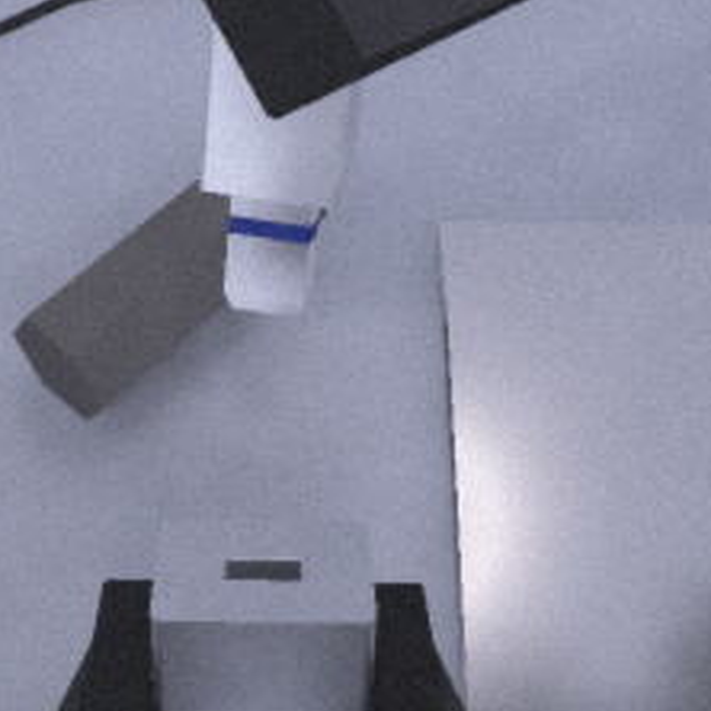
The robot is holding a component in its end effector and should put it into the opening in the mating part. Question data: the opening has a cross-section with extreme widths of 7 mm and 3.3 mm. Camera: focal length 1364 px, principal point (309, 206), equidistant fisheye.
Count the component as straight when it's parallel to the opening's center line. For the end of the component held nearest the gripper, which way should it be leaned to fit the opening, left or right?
left
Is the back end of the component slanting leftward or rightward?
It slants rightward.
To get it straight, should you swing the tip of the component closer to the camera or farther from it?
farther
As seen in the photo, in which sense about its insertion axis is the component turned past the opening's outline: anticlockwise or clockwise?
clockwise
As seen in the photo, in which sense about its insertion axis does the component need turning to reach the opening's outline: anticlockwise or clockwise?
anticlockwise
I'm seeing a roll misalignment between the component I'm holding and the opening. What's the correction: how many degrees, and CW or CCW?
15° CCW
